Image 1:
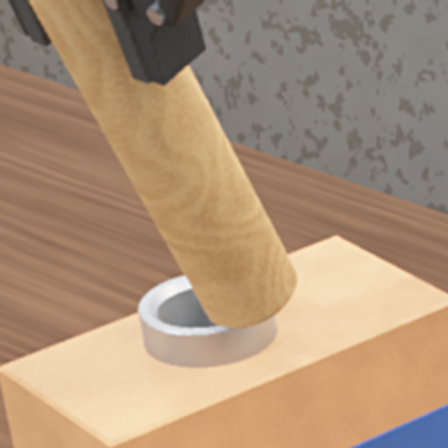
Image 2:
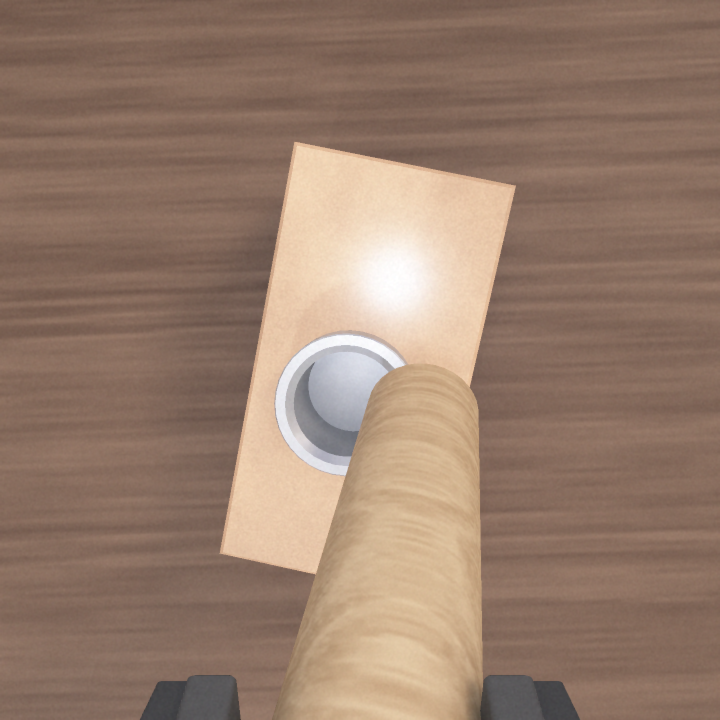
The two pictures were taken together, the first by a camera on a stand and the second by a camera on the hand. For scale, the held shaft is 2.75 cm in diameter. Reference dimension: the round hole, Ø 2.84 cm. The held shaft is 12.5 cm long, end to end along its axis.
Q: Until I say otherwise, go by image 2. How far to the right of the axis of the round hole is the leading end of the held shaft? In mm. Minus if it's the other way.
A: 19.8
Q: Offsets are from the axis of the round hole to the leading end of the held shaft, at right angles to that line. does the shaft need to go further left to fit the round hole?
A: yes
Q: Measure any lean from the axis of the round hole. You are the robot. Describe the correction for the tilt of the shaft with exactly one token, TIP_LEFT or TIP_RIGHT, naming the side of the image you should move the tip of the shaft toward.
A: TIP_LEFT
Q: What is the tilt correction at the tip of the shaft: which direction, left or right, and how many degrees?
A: Left, 6.2°
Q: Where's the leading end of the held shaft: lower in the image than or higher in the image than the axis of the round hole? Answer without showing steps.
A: Higher
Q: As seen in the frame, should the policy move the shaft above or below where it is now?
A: Below
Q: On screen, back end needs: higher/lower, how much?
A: Higher, 18.4°
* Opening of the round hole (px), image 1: (205, 301)
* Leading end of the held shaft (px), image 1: (255, 299)
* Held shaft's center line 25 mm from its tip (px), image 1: (217, 230)
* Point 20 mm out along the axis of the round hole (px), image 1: (196, 237)
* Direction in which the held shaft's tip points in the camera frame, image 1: [0.31, 0.65, 0.69]
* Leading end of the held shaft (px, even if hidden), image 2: (422, 409)
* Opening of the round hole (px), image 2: (346, 406)
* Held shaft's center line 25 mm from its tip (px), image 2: (414, 466)
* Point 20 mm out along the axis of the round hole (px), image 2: (339, 423)
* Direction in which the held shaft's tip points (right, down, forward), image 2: [0.16, -0.43, 0.89]
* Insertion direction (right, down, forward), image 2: [0.05, -0.12, 0.99]
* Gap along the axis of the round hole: 6.0 mm
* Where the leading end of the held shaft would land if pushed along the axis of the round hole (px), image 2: (421, 404)
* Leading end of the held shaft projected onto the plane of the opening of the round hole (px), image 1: (257, 318)
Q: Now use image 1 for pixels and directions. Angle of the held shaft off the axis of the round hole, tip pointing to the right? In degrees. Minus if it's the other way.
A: 17.8
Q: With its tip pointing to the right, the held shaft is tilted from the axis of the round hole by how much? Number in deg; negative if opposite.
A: 17.8
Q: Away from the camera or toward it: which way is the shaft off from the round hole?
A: toward
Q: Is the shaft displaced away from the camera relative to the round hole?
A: No
